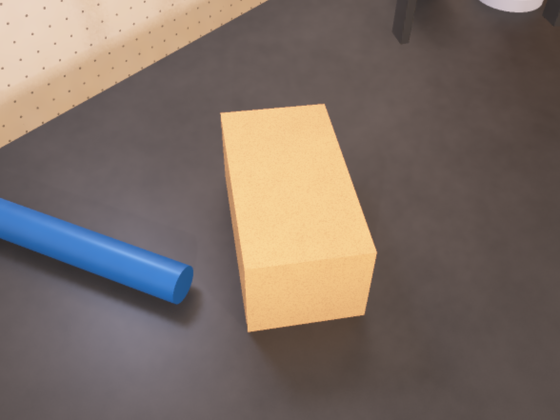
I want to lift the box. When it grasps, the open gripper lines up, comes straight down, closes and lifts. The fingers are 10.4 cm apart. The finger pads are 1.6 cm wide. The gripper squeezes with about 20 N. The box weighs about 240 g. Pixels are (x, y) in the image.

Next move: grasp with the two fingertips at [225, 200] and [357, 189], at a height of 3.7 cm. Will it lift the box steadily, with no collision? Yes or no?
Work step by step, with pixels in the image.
Way in: clear.
The fingers overlap it by 3.6 cm from their tips.
Width at the pads: 8.5 cm
Once gripped, the pads press on it head-on.
Weight: about 240 g
Center of mass: [289, 209], 1.4 cm horizontally from the middle of where it's gripped
The pads can hold that.
Answer: Yes
